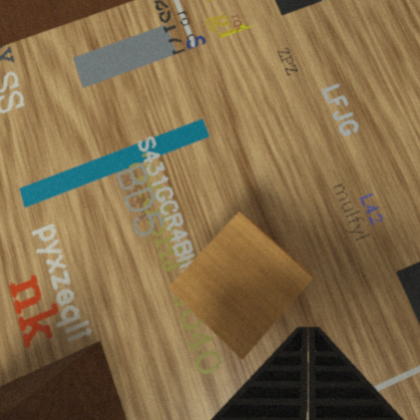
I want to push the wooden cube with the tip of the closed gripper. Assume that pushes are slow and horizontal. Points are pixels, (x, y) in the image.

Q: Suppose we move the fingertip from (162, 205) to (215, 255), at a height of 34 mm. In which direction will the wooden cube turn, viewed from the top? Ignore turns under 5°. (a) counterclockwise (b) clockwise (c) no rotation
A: c
